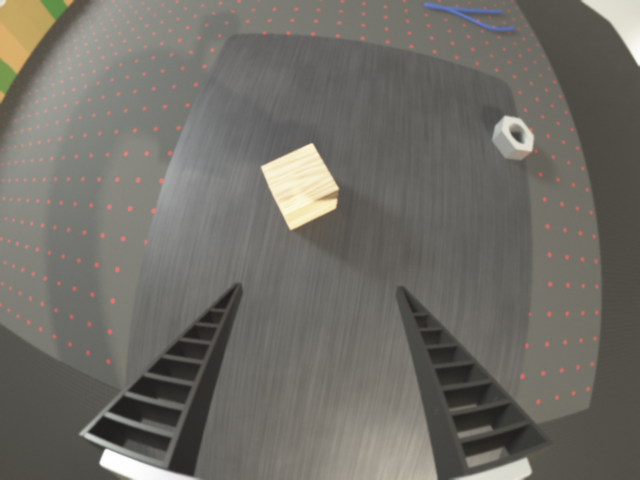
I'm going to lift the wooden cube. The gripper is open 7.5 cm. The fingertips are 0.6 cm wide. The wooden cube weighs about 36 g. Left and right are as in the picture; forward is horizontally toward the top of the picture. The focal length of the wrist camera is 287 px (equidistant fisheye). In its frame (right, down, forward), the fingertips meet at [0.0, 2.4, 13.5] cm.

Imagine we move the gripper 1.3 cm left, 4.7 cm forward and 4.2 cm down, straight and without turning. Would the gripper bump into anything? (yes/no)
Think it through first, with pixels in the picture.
Path of the gripper's tip: [319, 290] to [299, 219]
Height above the table: 7.8 cm to 3.6 cm
Nothing is in the way.
Answer: no

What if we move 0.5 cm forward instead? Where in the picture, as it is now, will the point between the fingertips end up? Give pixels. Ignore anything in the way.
[319, 281]

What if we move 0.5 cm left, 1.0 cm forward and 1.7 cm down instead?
[309, 273]

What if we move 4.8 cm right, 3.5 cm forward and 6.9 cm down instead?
[384, 246]

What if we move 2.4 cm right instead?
[368, 290]
